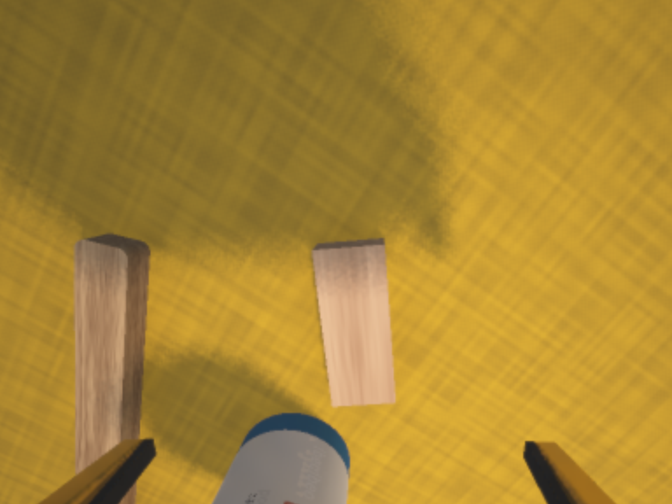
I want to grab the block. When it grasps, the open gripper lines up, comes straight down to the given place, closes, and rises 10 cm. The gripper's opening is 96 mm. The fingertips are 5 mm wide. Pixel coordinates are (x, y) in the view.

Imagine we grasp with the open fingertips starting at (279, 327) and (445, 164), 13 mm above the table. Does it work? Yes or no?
No
